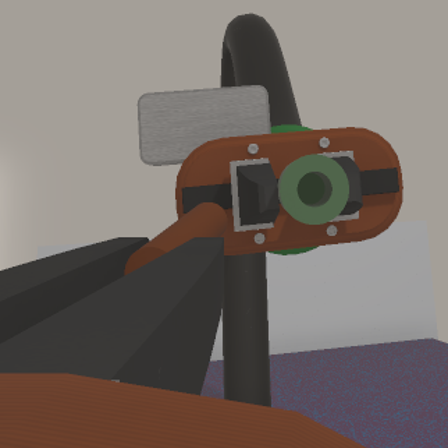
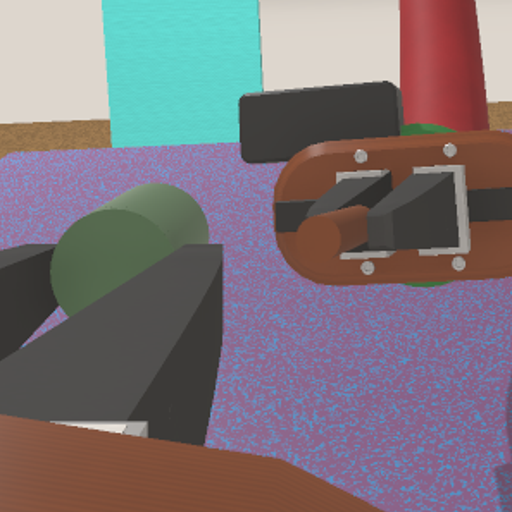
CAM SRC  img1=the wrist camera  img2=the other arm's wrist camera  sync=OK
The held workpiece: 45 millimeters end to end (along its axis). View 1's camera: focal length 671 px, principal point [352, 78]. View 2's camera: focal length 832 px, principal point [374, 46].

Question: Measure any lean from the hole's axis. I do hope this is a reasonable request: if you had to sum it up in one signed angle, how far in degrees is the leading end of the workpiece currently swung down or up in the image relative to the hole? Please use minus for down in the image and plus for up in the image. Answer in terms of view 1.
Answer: +9°

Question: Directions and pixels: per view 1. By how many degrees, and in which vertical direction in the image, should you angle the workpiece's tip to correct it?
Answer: 9° down
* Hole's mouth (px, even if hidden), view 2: [155, 236]
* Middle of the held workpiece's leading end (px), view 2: [318, 239]
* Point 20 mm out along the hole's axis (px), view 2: [180, 214]

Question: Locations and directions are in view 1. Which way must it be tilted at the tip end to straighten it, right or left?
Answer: left

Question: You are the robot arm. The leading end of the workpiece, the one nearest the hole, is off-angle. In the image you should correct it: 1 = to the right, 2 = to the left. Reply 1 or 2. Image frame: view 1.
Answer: 2
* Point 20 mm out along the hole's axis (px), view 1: [321, 190]
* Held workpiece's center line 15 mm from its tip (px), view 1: [192, 235]

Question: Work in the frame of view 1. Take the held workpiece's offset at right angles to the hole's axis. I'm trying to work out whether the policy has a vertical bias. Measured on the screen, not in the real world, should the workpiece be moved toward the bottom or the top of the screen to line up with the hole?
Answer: Top

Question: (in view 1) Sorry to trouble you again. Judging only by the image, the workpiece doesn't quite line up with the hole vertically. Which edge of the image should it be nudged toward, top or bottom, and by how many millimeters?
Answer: Top, 7.7 mm
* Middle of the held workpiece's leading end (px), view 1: [208, 221]
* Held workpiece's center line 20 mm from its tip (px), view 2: [338, 231]
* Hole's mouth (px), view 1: [314, 189]
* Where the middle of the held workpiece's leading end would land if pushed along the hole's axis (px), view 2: [311, 262]
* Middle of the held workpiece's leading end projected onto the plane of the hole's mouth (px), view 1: [213, 217]

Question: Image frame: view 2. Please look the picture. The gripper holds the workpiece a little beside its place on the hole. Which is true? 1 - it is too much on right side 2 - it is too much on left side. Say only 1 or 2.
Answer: 1

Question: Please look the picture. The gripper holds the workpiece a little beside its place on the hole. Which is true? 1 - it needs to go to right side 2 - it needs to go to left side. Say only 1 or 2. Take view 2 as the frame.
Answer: 2

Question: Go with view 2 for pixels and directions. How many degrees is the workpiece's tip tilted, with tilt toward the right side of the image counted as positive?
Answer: -10°

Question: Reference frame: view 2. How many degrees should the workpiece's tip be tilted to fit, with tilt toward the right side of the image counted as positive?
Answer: 10°
